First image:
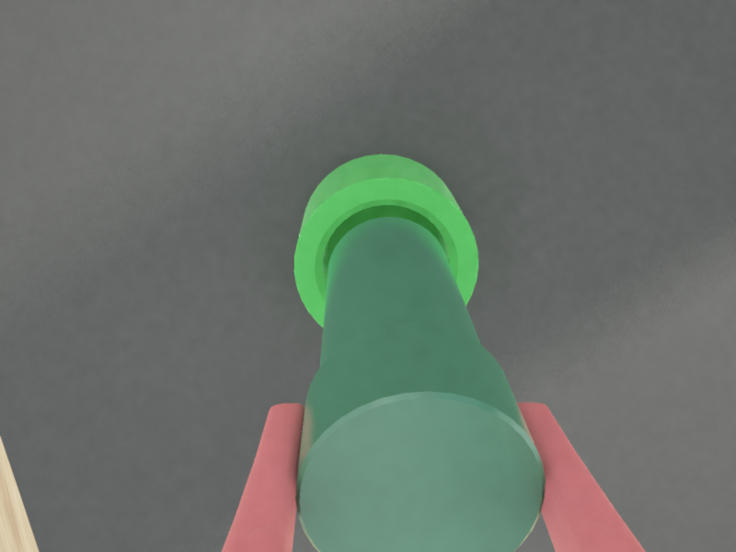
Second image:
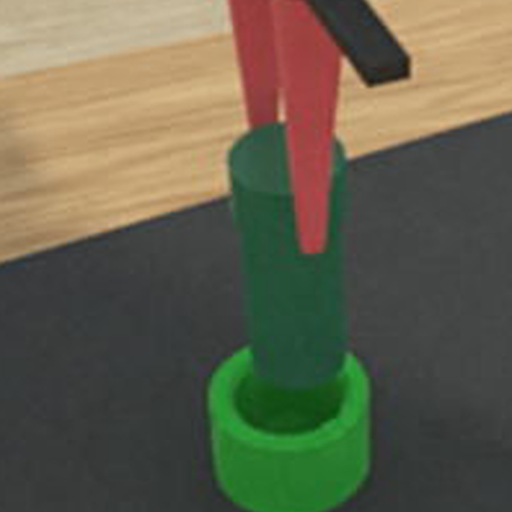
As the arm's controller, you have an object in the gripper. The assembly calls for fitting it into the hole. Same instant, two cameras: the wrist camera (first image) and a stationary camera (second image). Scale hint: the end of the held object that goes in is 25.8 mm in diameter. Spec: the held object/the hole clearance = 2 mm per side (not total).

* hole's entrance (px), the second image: (289, 390)
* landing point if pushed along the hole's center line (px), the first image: (385, 255)
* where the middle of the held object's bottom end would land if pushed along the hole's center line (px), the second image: (300, 386)
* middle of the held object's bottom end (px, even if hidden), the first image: (387, 271)
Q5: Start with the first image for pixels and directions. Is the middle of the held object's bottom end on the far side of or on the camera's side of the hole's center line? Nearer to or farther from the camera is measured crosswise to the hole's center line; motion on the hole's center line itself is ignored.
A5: camera's side
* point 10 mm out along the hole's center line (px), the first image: (388, 285)
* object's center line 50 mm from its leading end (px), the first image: (406, 403)
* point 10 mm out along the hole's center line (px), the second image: (287, 364)
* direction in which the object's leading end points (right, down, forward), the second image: [-0.04, 0.79, 0.61]
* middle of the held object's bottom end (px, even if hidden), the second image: (299, 360)
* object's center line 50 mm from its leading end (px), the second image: (290, 217)
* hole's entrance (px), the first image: (386, 269)
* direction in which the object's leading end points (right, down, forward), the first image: [-0.03, -0.39, 0.92]
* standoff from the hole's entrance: 9.9 mm
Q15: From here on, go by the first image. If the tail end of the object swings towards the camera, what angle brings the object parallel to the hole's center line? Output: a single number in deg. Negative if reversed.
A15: 1
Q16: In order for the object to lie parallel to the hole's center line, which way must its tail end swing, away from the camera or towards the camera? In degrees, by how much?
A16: towards, 1°
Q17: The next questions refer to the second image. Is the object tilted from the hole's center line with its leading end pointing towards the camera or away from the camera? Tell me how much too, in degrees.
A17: 0°
